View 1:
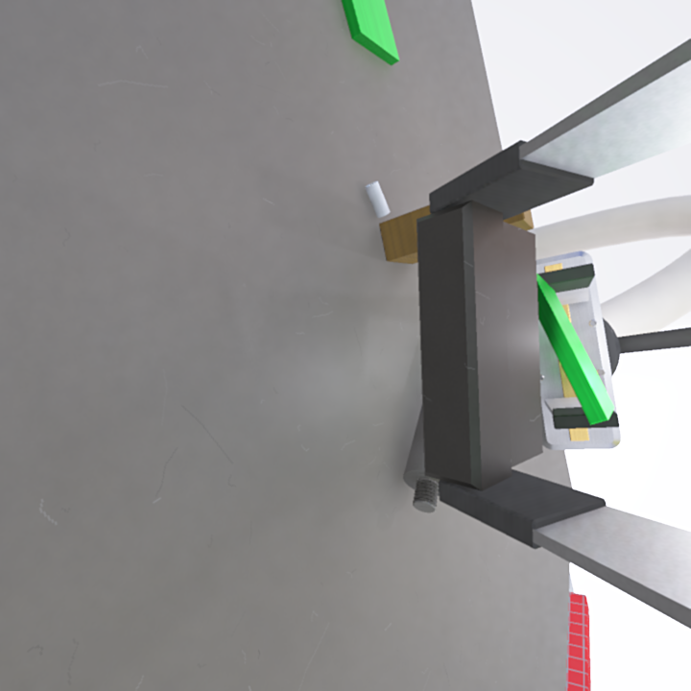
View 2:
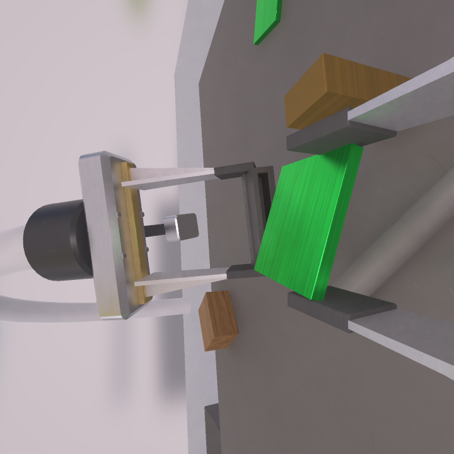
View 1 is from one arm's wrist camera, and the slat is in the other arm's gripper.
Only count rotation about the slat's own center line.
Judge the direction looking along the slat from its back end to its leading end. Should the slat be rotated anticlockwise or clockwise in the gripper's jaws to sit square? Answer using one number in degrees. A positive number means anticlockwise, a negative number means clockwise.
+16
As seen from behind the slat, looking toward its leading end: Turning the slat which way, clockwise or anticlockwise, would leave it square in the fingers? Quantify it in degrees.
16° anticlockwise
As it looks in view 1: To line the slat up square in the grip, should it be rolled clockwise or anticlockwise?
Clockwise
